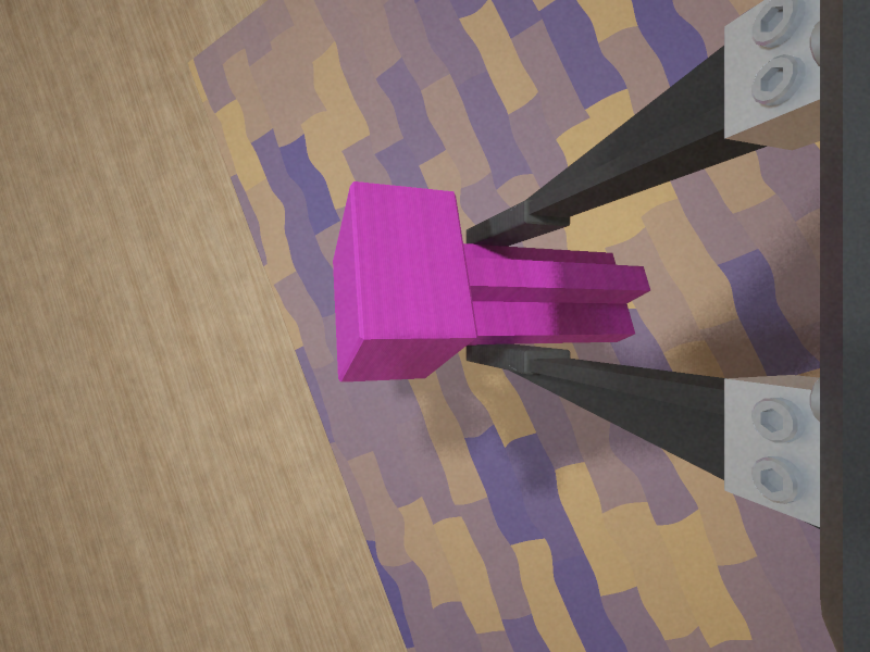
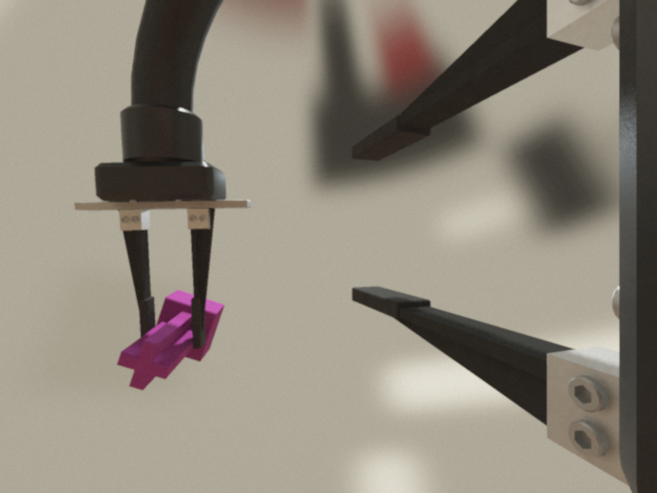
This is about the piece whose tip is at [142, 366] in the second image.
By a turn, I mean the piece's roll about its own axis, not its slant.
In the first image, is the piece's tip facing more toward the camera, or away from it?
Away

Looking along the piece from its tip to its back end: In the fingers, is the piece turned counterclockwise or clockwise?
Clockwise

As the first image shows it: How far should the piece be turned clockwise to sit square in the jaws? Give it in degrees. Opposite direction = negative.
20
